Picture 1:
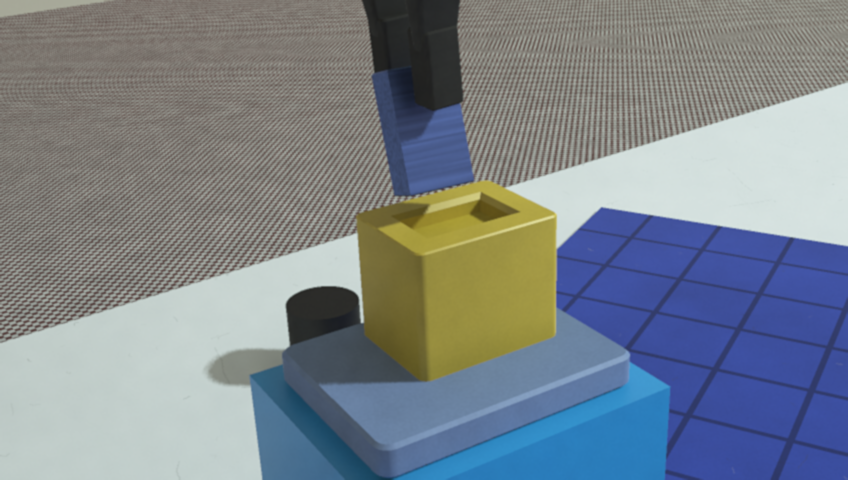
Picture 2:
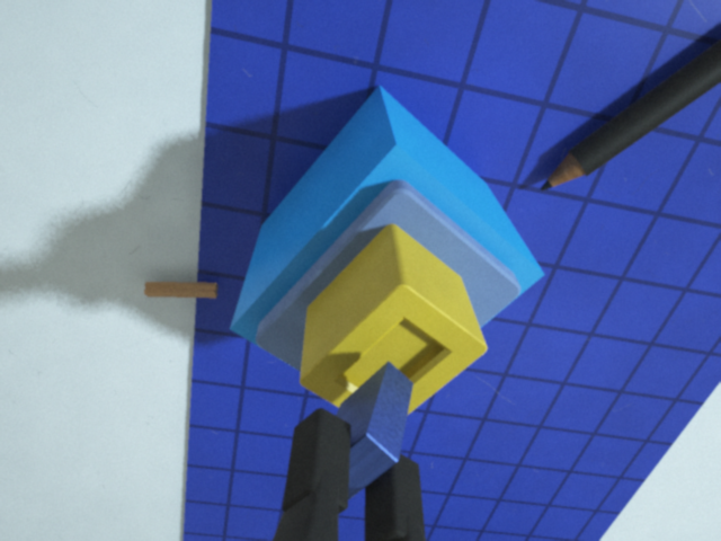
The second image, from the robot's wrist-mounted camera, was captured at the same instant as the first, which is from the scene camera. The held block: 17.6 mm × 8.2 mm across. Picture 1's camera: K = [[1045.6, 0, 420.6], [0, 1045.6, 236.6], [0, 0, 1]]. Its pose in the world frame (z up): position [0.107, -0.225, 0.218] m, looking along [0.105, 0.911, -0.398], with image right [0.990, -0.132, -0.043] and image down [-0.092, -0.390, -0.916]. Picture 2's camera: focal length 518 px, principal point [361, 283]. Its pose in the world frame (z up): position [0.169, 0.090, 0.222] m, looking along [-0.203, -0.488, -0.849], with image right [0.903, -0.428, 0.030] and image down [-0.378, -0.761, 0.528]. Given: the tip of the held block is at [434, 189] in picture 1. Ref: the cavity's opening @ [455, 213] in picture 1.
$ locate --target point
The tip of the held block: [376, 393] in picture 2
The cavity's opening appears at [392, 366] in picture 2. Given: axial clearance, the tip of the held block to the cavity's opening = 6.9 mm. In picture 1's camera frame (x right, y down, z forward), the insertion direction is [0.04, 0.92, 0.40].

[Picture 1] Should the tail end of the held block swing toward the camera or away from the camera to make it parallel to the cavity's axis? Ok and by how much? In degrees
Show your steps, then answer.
If it were straight, the held block would be seen about 69° from end-on
It's seen about 85° from end-on
Its tail end leans 85 - 69 = 16° away from the camera, so its tip points toward the camera
Answer: toward, 16 degrees
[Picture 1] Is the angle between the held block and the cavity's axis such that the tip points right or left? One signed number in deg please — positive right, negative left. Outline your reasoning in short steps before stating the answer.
Tip at [434, 189]
10 mm back along its center line: [426, 147]
If it were straight, that would be at [432, 149]
The difference has a component of 6.2 px left
At about 4.25 px/mm, that's 6.2 / 4.25 = 1.5 mm
Its tail end leans asin(1.5 / 10) = 9° that way, so its tip points right
Answer: 9
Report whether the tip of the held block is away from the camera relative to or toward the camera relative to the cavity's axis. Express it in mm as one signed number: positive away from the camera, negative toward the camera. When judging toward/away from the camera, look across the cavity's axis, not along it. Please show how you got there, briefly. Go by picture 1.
Picture 1: tip at [434, 189], cavity at [455, 213]
Picture 2: tip at [376, 393], cavity at [392, 366]
Let g be the gap along the axis, d the offset away from picture 1's camera, and s the offset to the right in picture 1
s ≈ -4.8 mm
In picture 1 it looks 6.0 mm out along the axis: 0.93 g + 0.38 d = 6.0
In picture 2 it looks 5.9 mm out along the axis: 0.66 g - 0.74 d - 0.13 s = 5.9
Solving: g = 6.9 mm, d = -1.0 mm
Answer: -1.0
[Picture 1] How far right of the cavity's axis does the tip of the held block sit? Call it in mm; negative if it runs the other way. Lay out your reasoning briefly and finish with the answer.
Tip at [434, 189], cavity at [455, 213]
Gap along the axis ≈ 6.9 mm
Pushed straight in, it lands at [435, 216]
Its miss has a component of 19.9 px left
Scale that way ≈ 4.15 px/mm
Offset = 19.9 / 4.15 = 4.8 mm
Answer: -4.8
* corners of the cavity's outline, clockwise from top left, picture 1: [397, 216], [479, 194], [513, 211], [429, 235]
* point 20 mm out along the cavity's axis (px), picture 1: [452, 134]
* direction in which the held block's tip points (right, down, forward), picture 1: [0.18, 0.97, 0.13]
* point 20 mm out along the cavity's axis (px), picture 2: [399, 426]
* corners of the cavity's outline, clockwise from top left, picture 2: [340, 380], [403, 322], [445, 352], [381, 405]
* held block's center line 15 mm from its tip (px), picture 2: [365, 428]
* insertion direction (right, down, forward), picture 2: [-0.03, -0.53, 0.85]
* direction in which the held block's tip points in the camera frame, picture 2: [0.19, -0.32, 0.93]
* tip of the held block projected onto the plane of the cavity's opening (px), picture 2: [375, 373]
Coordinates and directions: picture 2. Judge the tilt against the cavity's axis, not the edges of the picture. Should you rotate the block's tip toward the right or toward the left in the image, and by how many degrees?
Toward the left, 11°
